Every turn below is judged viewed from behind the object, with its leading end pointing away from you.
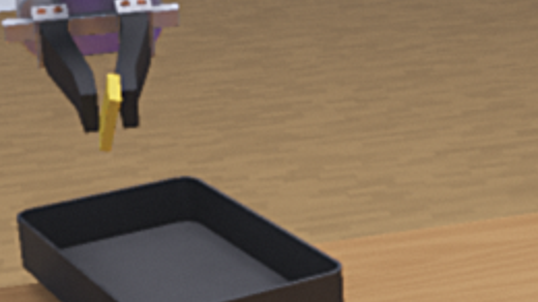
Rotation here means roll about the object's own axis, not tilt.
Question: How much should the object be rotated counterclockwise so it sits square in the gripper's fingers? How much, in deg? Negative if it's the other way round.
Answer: -15

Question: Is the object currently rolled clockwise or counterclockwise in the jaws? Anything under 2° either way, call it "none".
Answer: counterclockwise

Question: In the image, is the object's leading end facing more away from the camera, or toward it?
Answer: toward
